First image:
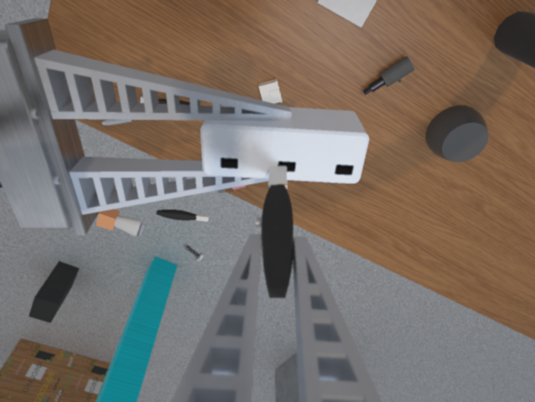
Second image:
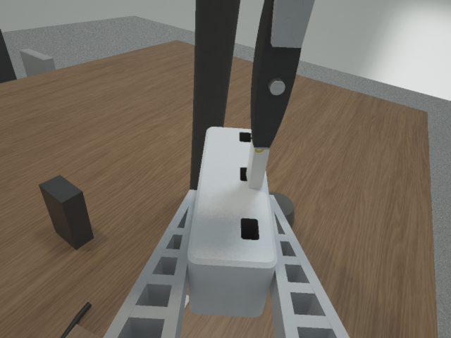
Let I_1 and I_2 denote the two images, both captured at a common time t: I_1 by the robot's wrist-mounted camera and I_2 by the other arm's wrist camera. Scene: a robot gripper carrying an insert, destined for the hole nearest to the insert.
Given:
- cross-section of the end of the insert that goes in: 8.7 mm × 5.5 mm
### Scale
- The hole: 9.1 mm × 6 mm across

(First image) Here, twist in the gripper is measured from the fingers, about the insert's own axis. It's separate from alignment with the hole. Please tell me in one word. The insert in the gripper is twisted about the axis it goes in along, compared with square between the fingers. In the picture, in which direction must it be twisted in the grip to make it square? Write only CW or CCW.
CW

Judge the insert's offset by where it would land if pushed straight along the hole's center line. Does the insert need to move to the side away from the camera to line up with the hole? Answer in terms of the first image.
No

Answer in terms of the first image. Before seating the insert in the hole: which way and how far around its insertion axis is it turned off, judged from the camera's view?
counterclockwise 5.2°

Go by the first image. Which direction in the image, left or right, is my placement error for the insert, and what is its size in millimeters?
Left, 4.4 mm
